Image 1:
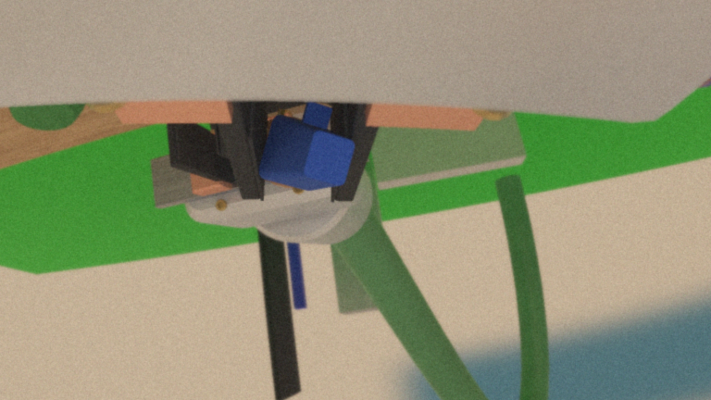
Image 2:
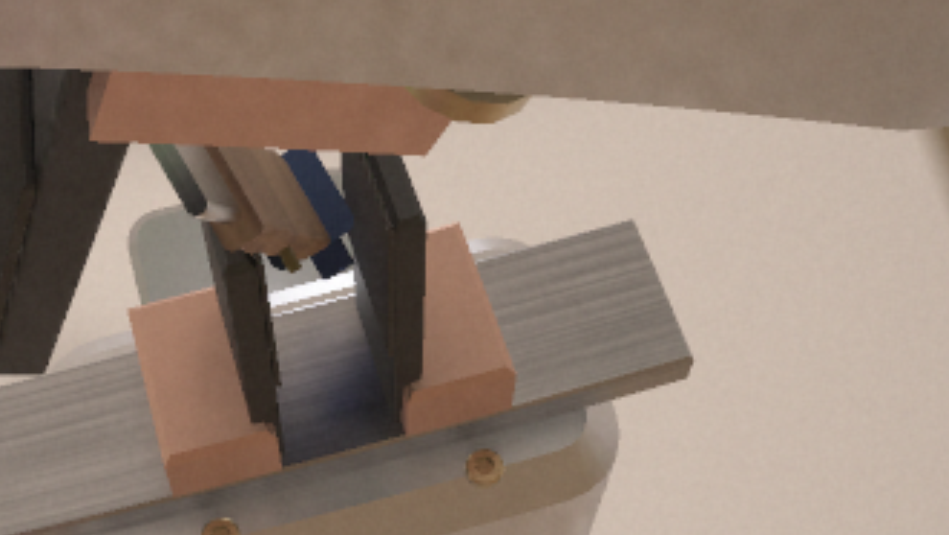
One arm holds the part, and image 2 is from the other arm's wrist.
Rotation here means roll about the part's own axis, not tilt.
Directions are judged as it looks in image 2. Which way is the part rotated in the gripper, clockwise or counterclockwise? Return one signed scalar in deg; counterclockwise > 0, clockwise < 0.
15
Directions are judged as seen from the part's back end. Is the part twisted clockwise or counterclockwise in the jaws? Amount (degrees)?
Clockwise, 15°
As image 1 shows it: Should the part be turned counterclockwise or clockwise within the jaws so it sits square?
Counterclockwise
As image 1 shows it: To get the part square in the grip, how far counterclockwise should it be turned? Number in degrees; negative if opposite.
15
